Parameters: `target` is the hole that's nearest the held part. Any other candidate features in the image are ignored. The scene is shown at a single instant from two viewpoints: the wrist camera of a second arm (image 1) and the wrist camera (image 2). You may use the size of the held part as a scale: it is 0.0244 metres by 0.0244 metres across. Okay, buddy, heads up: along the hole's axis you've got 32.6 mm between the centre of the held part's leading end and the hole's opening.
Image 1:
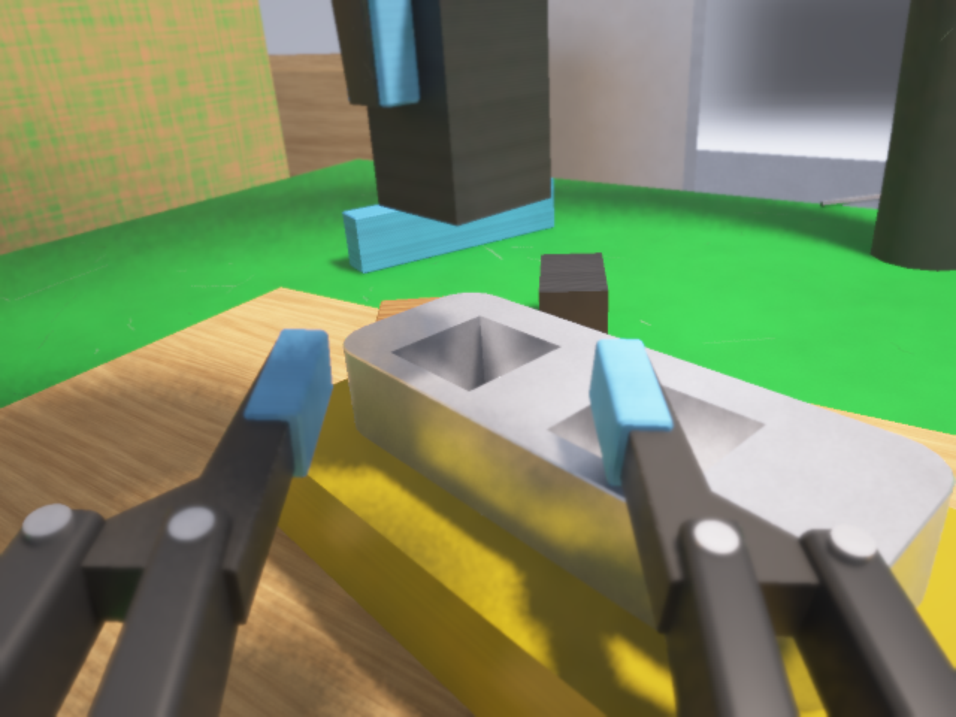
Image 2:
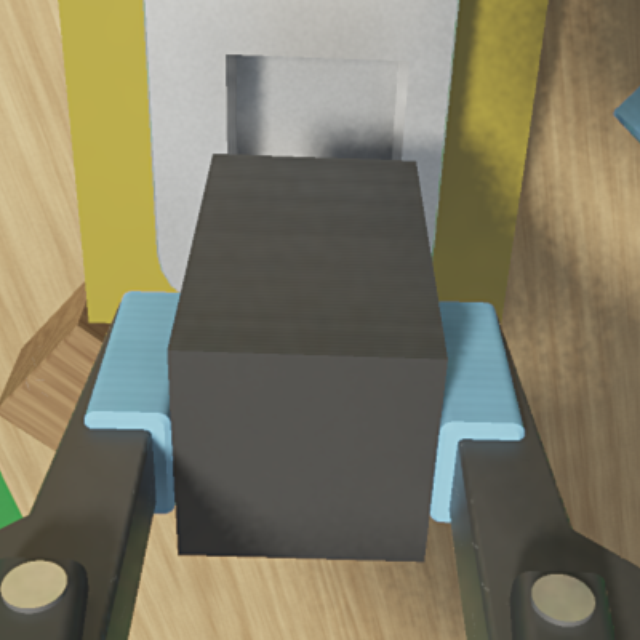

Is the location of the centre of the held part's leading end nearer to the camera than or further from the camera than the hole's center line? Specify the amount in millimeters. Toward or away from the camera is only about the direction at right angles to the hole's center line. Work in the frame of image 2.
0.0 mm
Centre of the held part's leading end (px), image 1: [464, 201]
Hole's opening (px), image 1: [475, 349]
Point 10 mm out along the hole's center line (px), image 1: [472, 307]
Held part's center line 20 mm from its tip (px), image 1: [456, 96]
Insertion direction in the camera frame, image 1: [0.06, 0.90, 0.43]
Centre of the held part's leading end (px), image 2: [311, 246]
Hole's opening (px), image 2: [315, 143]
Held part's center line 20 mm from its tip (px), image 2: [308, 333]
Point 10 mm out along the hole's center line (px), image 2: [314, 171]
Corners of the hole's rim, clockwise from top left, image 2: [225, 54], [409, 61], [396, 224], [227, 218]
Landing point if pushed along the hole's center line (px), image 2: [315, 143]
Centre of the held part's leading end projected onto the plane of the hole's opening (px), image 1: [475, 349]
